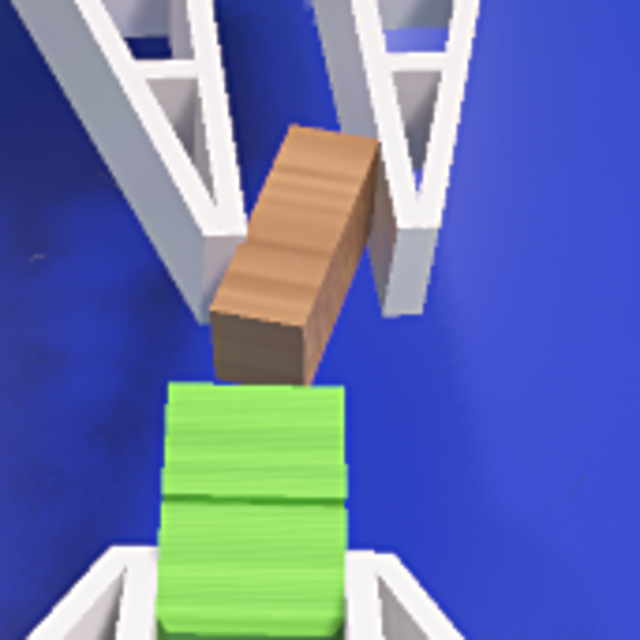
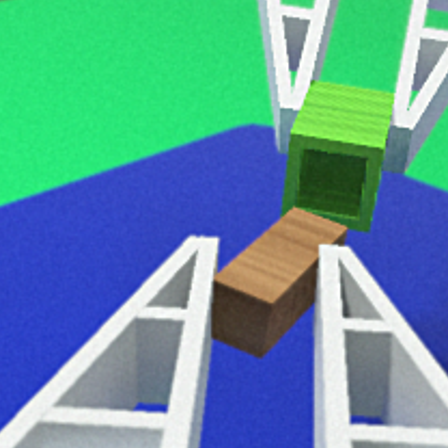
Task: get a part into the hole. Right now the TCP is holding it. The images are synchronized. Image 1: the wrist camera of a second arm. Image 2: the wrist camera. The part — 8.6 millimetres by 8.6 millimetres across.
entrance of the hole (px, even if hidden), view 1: (255, 445)
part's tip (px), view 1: (258, 354)
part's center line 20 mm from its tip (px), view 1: (321, 203)
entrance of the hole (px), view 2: (330, 184)
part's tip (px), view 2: (315, 243)
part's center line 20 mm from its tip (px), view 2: (253, 302)
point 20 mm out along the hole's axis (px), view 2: (312, 244)
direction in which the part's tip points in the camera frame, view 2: [0.43, -0.48, 0.77]
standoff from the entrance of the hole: 13.5 mm
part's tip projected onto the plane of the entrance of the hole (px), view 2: (327, 202)
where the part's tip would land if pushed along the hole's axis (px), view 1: (255, 470)
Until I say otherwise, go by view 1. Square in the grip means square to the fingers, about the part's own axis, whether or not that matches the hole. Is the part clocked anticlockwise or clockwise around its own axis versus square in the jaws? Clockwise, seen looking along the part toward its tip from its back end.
clockwise
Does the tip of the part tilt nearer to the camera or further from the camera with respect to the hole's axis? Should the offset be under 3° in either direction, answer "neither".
neither
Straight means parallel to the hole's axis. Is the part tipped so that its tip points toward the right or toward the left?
Its tip points toward the left.
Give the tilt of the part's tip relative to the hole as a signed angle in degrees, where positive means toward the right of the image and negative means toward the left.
-16°
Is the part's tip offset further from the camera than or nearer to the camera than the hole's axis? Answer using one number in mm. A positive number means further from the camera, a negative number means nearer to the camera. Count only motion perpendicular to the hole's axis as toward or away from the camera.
3.2
